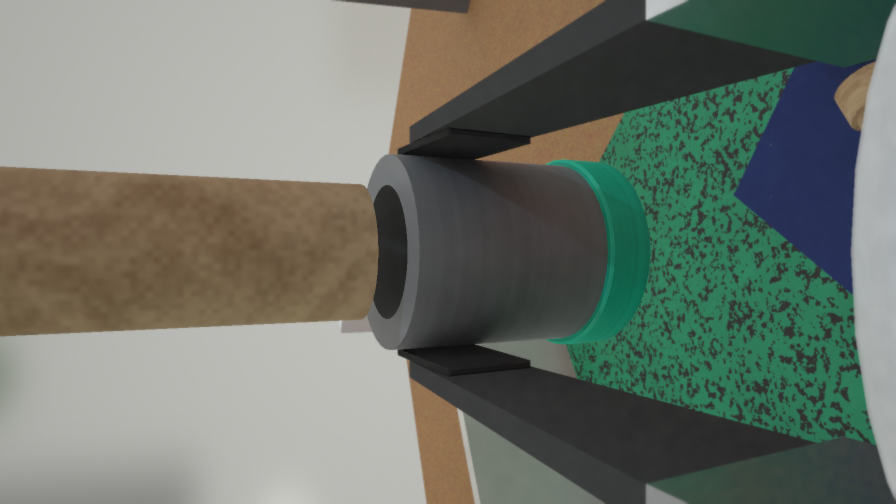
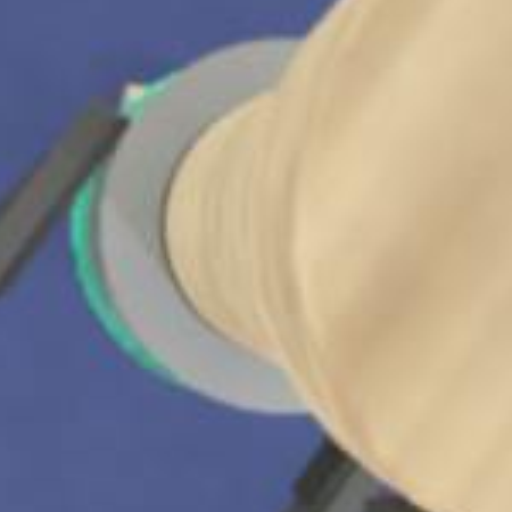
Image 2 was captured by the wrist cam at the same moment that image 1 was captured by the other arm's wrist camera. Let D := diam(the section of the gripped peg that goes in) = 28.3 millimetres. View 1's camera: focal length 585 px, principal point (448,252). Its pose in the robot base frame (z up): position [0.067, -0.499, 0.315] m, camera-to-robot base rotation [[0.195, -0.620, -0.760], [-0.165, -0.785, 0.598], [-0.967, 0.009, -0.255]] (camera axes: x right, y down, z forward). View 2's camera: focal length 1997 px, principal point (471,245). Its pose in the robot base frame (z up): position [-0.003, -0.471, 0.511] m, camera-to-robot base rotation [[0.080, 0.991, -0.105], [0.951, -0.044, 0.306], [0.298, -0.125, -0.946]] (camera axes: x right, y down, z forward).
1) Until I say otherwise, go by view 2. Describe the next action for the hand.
It's lined up and straight, so guide it straight in.
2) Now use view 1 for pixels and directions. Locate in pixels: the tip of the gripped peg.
(358,252)
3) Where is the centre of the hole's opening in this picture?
(385,251)
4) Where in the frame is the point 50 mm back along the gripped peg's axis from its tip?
(80,251)
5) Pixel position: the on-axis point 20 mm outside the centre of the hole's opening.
(289,251)
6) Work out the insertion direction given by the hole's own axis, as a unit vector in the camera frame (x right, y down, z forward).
[0.92, 0.00, 0.40]
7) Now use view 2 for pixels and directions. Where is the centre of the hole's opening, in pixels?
(290,226)
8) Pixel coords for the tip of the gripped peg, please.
(298,225)
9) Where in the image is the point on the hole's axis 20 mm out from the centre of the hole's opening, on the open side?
(317,224)
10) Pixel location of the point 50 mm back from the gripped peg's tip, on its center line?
(379,224)
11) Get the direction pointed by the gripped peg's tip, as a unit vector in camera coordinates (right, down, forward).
[-0.22, -0.01, 0.98]
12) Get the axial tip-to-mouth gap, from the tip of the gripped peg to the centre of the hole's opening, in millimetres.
6 mm
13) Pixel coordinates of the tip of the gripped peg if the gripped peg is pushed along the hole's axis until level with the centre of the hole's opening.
(290,226)
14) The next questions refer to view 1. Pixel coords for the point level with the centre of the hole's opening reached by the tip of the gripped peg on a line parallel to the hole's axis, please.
(385,252)
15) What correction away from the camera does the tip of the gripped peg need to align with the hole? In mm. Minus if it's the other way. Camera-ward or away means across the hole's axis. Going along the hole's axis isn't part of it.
0
